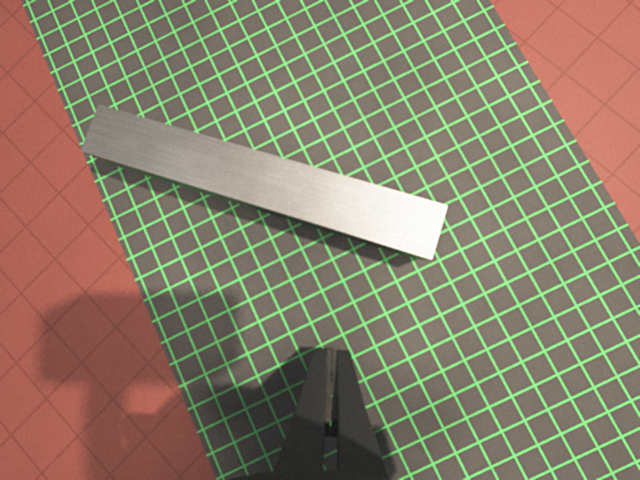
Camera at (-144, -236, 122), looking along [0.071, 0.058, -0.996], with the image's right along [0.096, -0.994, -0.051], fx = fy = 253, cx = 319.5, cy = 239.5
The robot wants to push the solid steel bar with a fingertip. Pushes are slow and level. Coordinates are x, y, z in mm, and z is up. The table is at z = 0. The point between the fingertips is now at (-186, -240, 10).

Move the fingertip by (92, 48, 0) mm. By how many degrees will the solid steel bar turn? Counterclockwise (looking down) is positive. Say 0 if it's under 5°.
17

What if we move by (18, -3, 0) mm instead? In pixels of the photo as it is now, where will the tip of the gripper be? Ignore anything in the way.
(342, 315)
